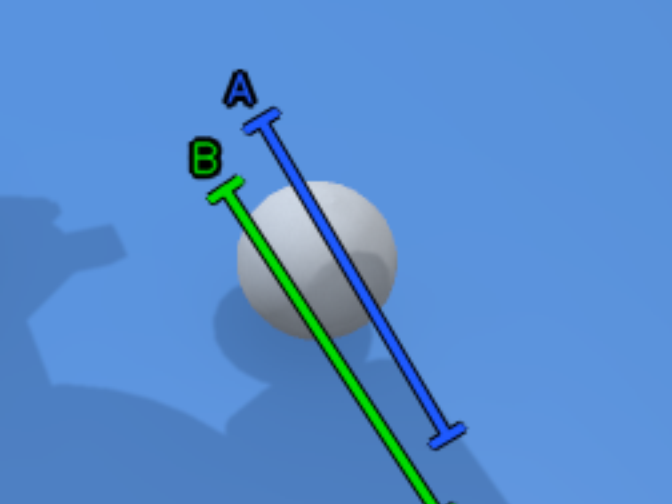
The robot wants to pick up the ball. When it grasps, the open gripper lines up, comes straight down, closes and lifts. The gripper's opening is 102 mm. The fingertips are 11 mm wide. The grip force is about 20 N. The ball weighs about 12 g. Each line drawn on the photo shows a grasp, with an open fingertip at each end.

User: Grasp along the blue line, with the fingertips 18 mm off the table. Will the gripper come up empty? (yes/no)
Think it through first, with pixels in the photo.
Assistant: Open fingertips: (261, 121) and (447, 436)
Way in: clear.
The fingers overlap it by 16 mm from their tips.
Width at the pads: 33 mm
Once gripped, the pads press on it about 10° from head-on.
Weight: about 12 g
Center of mass: (315, 260), 5 mm horizontally from the middle of where it's gripped
The pads can hold that.
Answer: no
